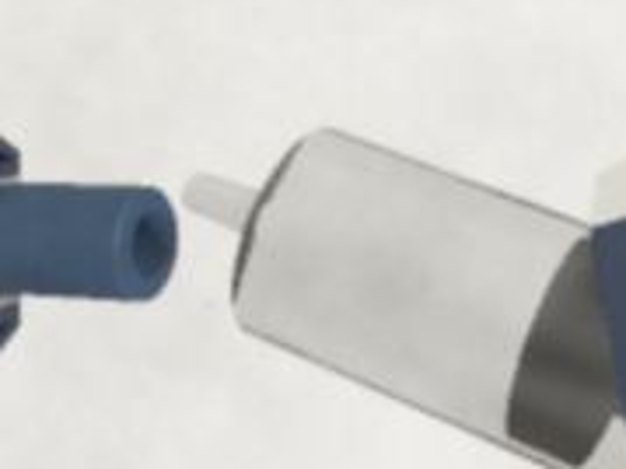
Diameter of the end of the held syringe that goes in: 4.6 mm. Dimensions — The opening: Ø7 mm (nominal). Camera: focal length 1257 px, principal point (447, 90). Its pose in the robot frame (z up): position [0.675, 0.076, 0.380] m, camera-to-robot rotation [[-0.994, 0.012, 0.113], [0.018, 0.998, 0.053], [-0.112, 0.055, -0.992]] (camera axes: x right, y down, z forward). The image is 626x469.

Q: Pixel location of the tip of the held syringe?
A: (192, 188)
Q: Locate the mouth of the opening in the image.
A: (150, 243)
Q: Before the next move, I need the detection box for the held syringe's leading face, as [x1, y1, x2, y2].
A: [180, 170, 204, 207]
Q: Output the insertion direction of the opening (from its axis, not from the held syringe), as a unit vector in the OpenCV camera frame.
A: [-0.95, 0.00, 0.32]
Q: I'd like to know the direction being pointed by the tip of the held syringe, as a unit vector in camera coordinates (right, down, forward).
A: [-0.89, -0.31, 0.35]
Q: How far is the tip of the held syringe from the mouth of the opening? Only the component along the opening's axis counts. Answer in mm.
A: 8 mm
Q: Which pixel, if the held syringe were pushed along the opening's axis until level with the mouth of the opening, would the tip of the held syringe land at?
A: (117, 186)
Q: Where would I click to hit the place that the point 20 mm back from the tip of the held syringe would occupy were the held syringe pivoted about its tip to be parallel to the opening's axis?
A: (386, 194)
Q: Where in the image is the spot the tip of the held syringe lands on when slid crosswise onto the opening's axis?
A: (222, 247)
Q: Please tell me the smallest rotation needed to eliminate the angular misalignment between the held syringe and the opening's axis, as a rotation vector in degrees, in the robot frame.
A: [4, -4, 17]
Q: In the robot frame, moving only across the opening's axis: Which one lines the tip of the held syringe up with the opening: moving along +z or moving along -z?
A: -z
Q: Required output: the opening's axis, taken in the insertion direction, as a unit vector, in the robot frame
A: [0.98, 0.00, -0.21]
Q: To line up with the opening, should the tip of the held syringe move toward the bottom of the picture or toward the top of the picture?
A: down
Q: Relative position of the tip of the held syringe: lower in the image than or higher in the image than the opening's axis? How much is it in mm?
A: higher, 6 mm
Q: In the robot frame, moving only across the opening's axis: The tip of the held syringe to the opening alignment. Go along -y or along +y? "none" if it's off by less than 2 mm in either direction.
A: +y
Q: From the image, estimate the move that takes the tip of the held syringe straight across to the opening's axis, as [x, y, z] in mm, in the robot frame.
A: [-1.2, 6.6, -5.4]
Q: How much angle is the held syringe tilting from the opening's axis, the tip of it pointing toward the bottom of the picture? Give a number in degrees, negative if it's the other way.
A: -18
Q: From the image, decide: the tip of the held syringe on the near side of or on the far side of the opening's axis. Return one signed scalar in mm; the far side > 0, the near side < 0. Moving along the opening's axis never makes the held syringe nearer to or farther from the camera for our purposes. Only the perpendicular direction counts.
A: -7
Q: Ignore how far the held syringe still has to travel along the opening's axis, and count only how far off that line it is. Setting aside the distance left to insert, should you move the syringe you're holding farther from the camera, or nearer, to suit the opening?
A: Farther
